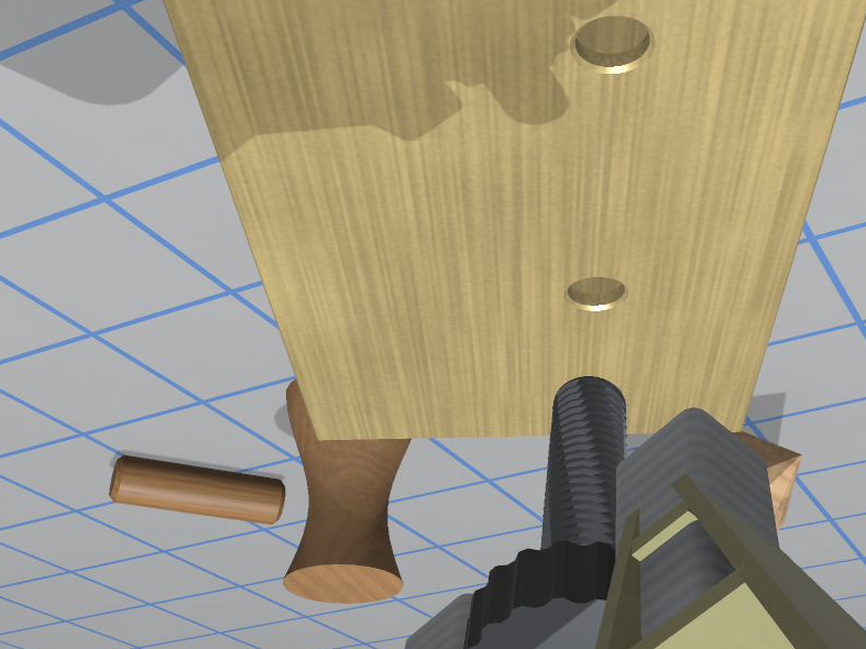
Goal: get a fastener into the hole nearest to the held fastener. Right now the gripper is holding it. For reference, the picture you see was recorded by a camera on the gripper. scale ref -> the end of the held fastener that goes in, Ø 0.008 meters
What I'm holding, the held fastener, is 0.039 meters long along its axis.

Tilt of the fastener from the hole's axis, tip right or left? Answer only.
Right

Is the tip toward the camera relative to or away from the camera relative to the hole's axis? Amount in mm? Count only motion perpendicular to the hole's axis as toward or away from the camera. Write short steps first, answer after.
Tip at (589, 404), hole at (612, 45)
Gap along the axis ≈ 44.6 mm
Pushed straight in, it lands at (574, 83)
Its miss has a component of 35.7 px away from the camera
Scale that way ≈ 5.43 px/mm
Offset = 35.7 / 5.43 = 6.6 mm
Answer: Away, 6.6 mm

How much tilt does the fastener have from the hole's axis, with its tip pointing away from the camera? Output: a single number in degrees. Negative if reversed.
28

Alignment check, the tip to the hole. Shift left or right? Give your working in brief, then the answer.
Tip at (589, 404), hole at (612, 45)
Gap along the axis ≈ 44.6 mm
Pushed straight in, it lands at (574, 83)
Its miss has a component of 40.0 px left
Scale that way ≈ 8.15 px/mm
Offset = 40.0 / 8.15 = 4.9 mm
Answer: Right

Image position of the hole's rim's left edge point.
(575, 48)

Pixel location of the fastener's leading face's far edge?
(590, 433)

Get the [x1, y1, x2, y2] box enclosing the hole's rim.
[575, 19, 650, 70]

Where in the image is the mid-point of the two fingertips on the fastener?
(576, 557)

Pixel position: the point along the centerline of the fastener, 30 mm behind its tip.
(581, 607)

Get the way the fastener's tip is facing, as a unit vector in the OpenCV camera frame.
[0.06, -0.49, 0.87]

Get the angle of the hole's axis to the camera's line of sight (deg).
48°
